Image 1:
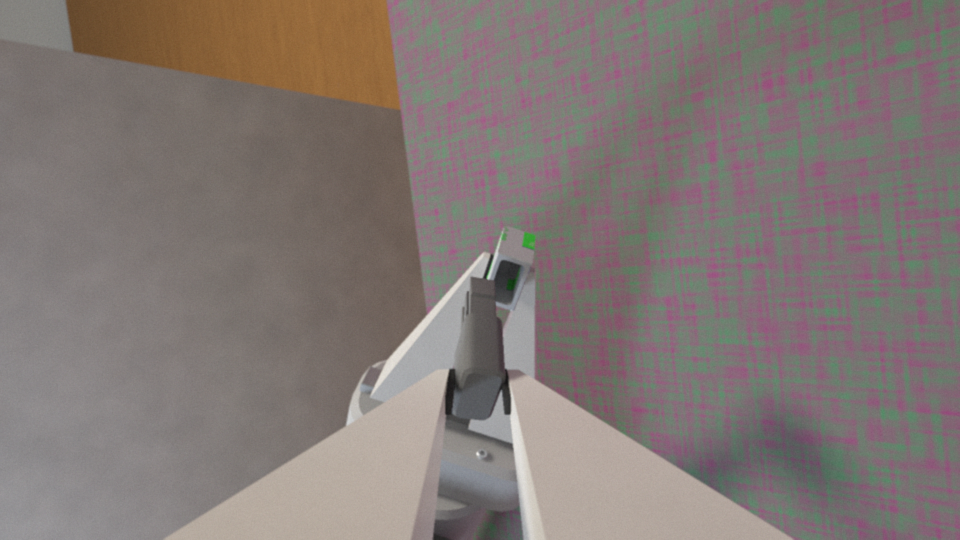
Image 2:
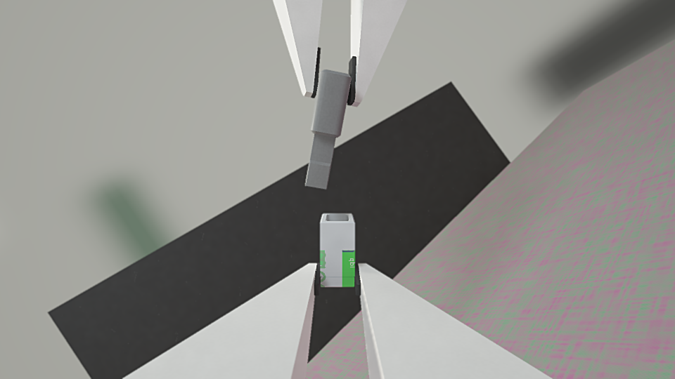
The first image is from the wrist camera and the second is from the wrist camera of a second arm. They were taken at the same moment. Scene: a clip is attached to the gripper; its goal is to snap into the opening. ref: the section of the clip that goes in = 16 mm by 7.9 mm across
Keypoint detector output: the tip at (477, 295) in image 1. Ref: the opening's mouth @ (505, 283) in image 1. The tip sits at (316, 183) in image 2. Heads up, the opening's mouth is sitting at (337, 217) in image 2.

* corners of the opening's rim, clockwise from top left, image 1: (501, 258), (525, 266), (510, 306), (486, 298)
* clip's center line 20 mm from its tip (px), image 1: (477, 339)
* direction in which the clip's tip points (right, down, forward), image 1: [0.00, -0.60, 0.80]
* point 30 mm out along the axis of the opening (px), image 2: (337, 139)
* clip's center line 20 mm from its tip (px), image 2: (325, 132)
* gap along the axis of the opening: 13.1 mm
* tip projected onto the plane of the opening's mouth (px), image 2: (316, 217)
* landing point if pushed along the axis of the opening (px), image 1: (483, 276)
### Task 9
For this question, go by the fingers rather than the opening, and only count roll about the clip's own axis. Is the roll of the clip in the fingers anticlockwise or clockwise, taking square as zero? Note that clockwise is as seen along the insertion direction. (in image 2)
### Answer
clockwise
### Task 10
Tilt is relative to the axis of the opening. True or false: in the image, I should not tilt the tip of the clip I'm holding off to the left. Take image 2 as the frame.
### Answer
True
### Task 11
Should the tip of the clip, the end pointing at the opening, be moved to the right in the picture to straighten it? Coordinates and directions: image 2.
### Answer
Yes
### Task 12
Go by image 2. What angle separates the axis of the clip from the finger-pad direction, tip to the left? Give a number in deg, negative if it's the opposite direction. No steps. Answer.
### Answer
0.0
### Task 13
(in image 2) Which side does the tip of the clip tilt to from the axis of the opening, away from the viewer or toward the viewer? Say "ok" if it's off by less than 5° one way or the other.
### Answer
away
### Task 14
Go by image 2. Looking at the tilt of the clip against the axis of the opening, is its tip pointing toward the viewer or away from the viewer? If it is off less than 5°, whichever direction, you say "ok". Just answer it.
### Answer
away
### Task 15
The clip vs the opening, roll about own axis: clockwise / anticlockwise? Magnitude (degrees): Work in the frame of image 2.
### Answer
2.8° anticlockwise
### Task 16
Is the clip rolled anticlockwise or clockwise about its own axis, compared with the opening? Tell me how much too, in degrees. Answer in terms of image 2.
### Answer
2.8° anticlockwise
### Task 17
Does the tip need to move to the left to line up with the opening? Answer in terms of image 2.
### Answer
no
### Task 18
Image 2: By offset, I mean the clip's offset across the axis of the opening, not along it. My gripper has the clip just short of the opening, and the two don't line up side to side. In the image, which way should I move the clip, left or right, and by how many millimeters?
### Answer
Right, 8.1 mm
